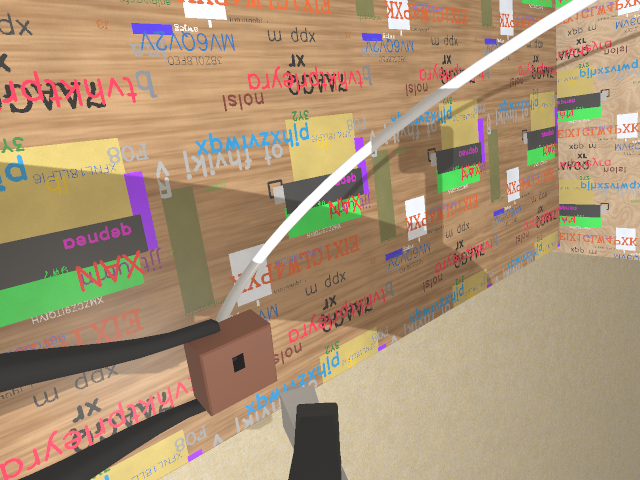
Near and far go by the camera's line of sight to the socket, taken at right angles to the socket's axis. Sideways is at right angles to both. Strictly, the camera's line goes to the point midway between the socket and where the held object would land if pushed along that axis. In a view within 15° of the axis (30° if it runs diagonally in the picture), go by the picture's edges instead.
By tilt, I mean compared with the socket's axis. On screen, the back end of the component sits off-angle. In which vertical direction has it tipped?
Down

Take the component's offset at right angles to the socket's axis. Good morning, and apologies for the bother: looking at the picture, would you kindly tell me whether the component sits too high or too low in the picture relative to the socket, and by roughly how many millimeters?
Too high, by 4.8 mm

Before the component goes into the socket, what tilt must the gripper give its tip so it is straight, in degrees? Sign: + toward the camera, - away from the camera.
+9°

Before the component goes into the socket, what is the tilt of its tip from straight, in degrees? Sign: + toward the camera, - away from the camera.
-9°

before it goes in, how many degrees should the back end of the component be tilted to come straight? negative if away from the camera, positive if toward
-9°
